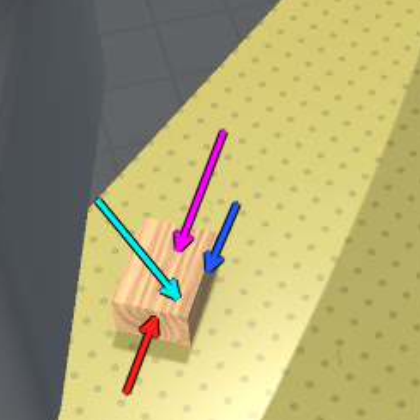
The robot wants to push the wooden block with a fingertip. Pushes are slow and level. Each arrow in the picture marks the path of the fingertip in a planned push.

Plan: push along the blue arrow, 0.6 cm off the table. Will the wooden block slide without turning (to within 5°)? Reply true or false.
false
